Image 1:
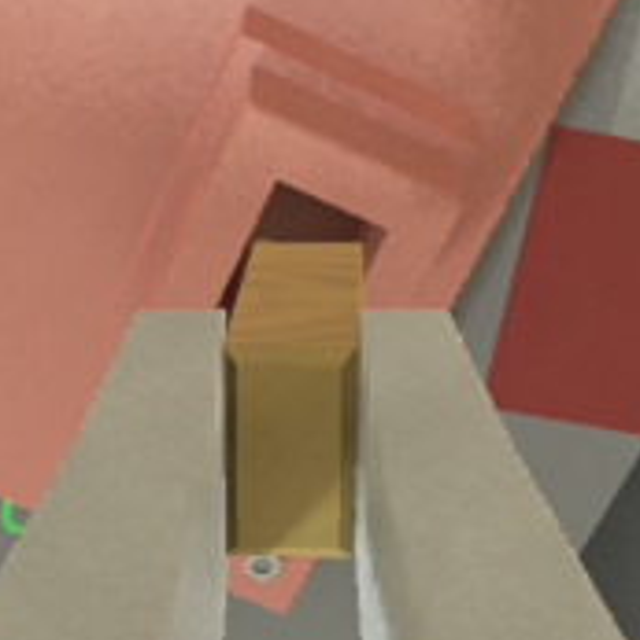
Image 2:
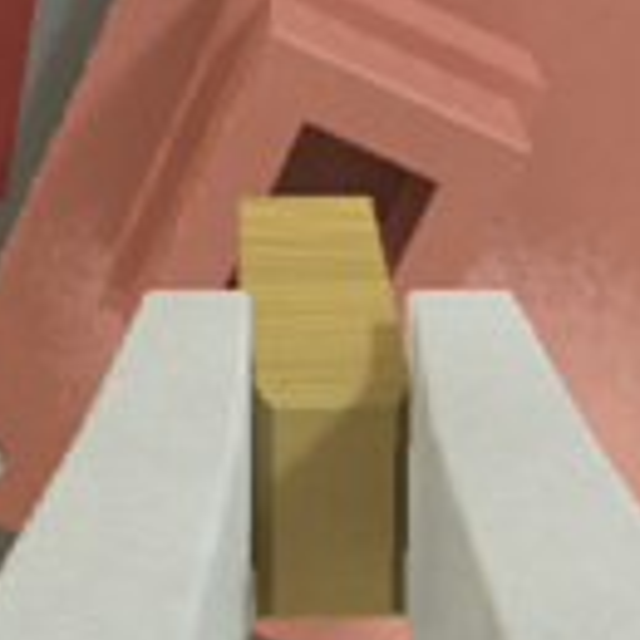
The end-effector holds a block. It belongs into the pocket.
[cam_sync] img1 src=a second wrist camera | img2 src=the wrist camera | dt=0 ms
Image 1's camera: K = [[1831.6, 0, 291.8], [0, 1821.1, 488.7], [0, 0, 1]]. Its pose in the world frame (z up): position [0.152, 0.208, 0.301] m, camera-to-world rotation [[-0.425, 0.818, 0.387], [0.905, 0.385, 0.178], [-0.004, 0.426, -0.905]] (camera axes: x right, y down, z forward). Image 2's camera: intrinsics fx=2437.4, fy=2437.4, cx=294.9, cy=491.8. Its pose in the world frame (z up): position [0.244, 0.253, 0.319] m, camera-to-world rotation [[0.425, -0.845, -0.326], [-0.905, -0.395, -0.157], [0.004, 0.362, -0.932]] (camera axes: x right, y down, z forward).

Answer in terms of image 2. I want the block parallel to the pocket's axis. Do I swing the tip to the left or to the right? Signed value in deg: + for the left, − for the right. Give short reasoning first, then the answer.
Tip at (303, 294)
30 mm back along its center line: (329, 482)
If it were straight, that would be at (306, 441)
The difference has a component of 21.1 px to the right
At about 17.05 px/mm, that's 21.1 / 17.05 = 1.2 mm
Its tail end leans asin(1.2 / 30) = 2° that way, so its tip points to the left
So: -2
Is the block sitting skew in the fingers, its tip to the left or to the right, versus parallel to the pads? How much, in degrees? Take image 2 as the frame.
Left, 3 degrees
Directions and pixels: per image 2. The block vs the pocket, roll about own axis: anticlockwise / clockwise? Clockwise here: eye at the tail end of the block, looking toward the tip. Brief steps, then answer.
Across its tip, its midline runs from (253, 295) to (352, 293)
Matched to the pocket, that would run from (258, 275) to (347, 313)
So it's rolled about 25° anticlockwise
So: Anticlockwise
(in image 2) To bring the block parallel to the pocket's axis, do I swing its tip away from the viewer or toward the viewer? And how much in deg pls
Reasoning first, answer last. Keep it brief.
If it were straight, the block would be seen about 17° from end-on
It's seen about 22° from end-on
Its tail end leans 22 - 17 = 5° away from the viewer, so its tip points toward the viewer
So: Away, 5 degrees
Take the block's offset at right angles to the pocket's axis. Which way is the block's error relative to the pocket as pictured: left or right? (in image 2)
Left
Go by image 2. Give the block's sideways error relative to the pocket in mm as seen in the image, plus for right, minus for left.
-1.4 mm
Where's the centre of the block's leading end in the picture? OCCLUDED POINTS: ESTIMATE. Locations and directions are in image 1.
(308, 327)
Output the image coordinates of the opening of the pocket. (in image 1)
(292, 288)
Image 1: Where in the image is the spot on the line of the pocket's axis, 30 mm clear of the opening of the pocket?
(290, 418)
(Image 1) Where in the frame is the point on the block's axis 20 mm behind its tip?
(297, 397)
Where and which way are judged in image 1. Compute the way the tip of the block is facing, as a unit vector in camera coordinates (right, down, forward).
[0.05, -0.35, 0.94]
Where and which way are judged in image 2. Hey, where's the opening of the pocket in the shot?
(321, 255)
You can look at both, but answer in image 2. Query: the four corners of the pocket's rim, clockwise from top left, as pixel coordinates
(304, 119), (440, 182), (339, 384), (206, 325)
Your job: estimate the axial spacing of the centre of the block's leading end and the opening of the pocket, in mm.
10.1 mm
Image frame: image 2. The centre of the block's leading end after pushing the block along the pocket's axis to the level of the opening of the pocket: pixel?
(302, 255)
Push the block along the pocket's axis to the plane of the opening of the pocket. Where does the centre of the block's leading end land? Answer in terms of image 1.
(308, 288)
